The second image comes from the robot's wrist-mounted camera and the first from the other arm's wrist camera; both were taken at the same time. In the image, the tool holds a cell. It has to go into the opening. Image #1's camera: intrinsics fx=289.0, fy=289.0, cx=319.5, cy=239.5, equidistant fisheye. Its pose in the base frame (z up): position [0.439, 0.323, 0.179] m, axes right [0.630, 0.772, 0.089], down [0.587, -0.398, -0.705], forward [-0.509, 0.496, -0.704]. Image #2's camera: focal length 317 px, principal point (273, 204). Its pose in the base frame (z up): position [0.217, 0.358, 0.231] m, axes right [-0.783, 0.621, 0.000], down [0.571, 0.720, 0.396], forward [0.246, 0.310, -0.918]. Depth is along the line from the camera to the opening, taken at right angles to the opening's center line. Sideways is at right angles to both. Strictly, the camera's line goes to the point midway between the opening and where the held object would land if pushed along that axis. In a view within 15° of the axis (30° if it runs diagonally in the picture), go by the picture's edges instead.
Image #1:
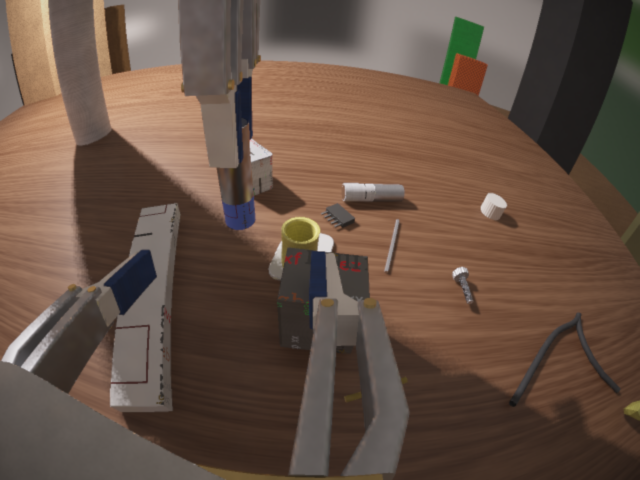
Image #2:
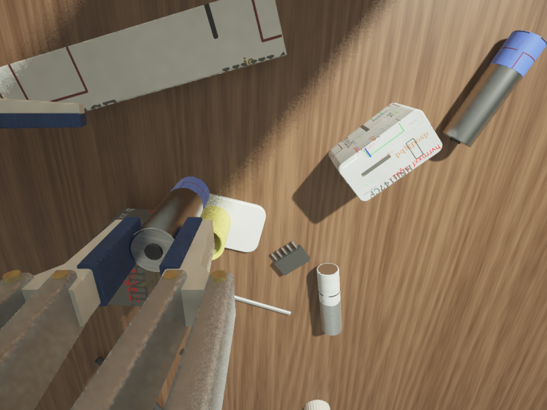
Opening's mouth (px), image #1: (300, 229)
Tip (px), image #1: (240, 220)
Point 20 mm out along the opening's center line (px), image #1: (302, 207)
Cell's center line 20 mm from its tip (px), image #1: (237, 196)
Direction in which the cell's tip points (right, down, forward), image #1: [-0.07, 0.71, 0.70]
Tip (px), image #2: (192, 192)
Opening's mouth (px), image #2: (205, 244)
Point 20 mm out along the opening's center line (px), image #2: (198, 260)
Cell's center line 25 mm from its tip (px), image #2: (182, 208)
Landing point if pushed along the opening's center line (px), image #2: (195, 187)
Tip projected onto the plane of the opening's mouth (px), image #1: (241, 229)
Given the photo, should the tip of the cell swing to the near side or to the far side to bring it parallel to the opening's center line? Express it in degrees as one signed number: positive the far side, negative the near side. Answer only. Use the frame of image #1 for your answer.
+1
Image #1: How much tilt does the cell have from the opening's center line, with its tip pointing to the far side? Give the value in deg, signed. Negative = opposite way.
-1
